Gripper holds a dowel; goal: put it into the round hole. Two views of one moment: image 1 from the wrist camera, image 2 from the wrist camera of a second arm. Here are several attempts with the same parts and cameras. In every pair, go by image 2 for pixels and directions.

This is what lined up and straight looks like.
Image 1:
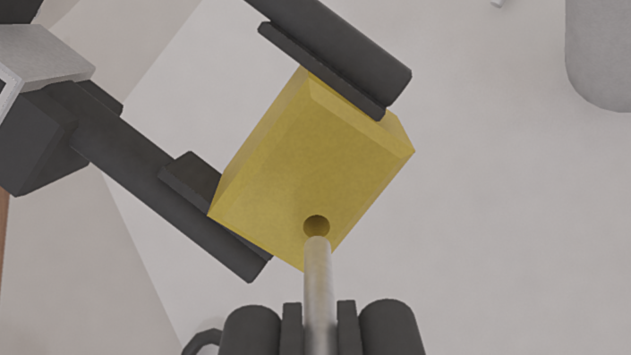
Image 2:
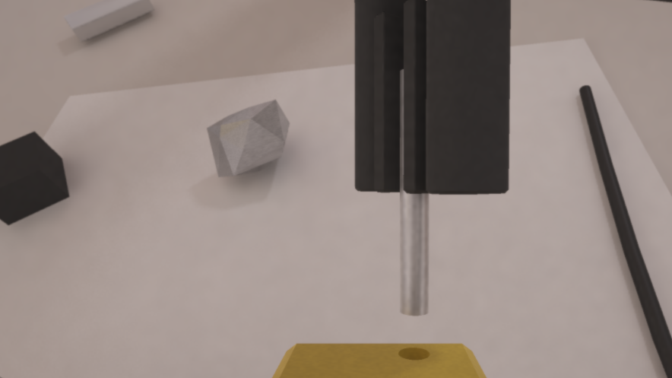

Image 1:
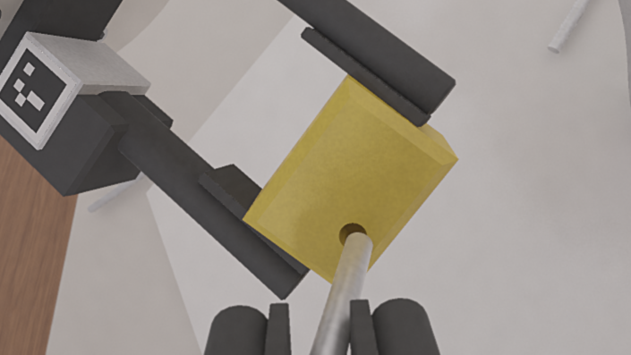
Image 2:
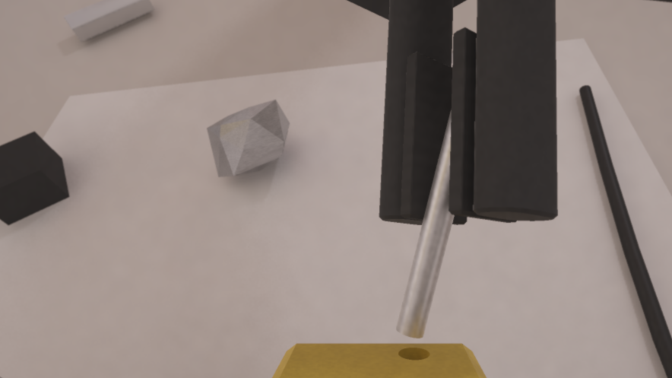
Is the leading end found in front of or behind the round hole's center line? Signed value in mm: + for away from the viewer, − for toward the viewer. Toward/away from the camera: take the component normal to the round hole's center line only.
+0.8
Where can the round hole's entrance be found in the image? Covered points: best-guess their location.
[414, 353]
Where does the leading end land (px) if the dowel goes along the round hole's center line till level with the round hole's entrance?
[409, 351]
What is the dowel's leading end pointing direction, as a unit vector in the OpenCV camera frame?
[-0.24, 0.97, 0.04]

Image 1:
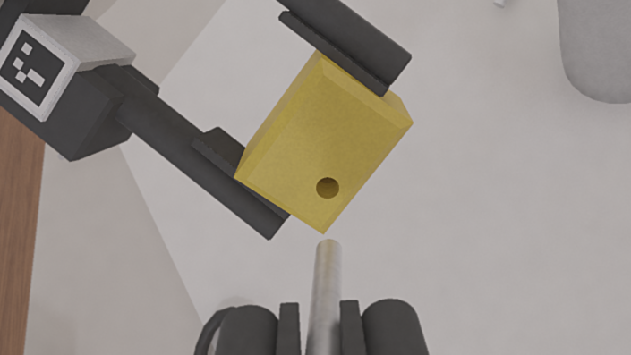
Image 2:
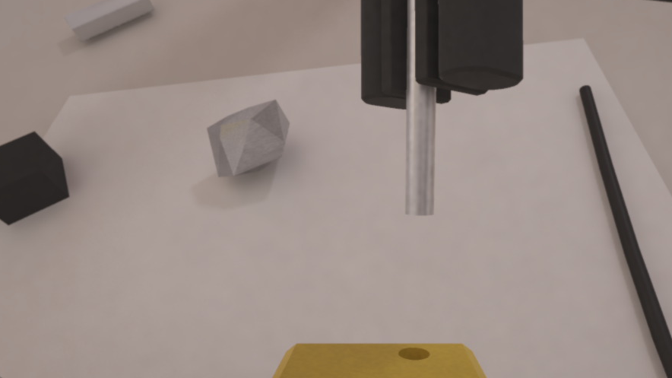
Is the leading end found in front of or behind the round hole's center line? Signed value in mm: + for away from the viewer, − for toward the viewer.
+0.8
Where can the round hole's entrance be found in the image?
[414, 353]
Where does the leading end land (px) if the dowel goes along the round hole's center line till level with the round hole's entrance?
[418, 351]
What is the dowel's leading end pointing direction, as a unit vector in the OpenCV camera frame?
[-0.01, 1.00, 0.08]

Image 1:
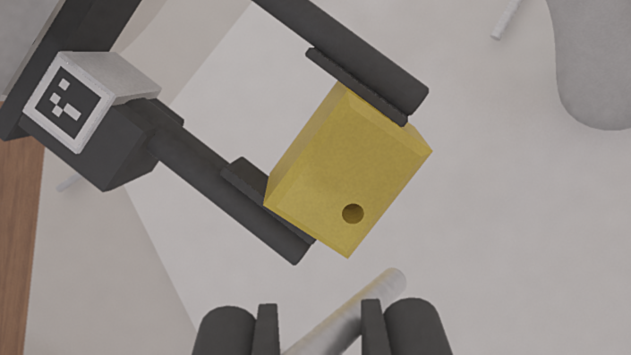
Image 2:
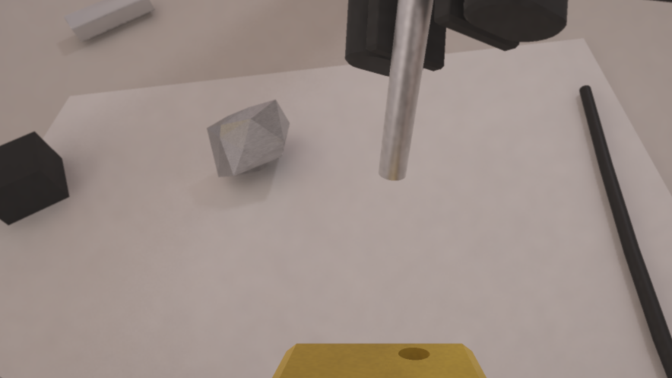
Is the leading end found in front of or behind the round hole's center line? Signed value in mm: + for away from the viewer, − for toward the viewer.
+2.7
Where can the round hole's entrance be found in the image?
[414, 353]
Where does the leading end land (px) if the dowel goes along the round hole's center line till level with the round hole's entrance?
[391, 346]
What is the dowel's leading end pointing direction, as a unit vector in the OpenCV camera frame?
[-0.10, 0.84, 0.54]

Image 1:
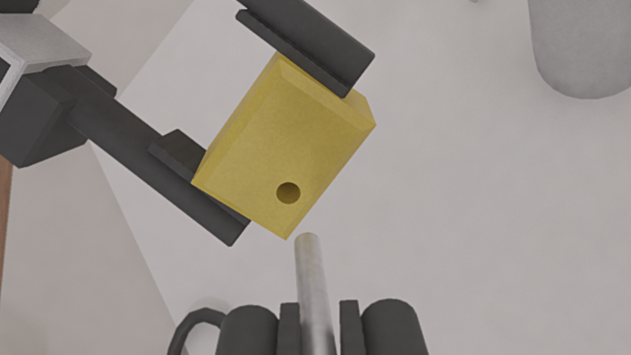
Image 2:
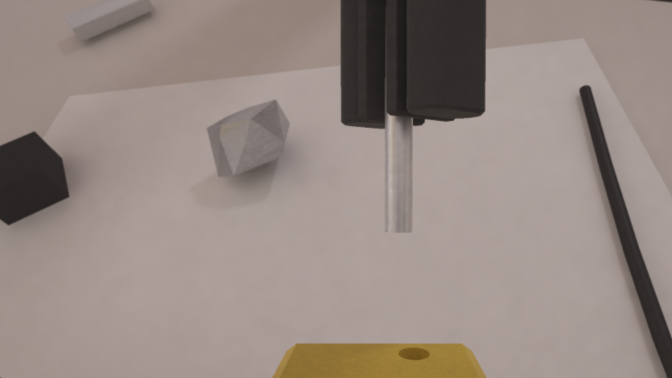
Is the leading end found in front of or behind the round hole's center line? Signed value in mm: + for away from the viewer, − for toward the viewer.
+2.7
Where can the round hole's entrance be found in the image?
[414, 353]
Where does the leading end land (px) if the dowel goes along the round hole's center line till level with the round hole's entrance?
[398, 346]
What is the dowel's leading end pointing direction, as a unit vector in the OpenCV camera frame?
[0.00, 1.00, -0.04]

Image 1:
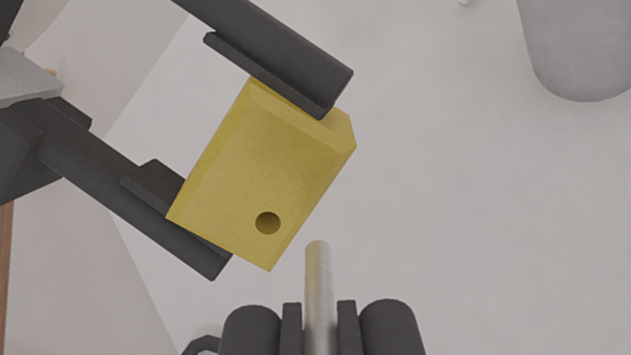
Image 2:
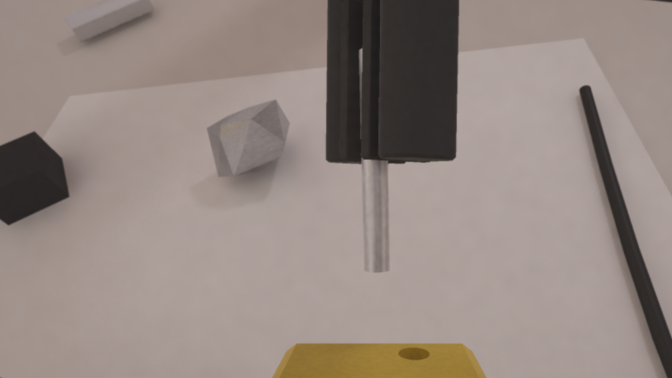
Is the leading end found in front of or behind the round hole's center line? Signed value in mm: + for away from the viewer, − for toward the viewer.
+6.9
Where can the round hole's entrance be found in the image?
[414, 353]
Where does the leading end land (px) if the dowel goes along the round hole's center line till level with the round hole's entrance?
[377, 336]
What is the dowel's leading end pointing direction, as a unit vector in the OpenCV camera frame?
[0.02, 1.00, 0.05]
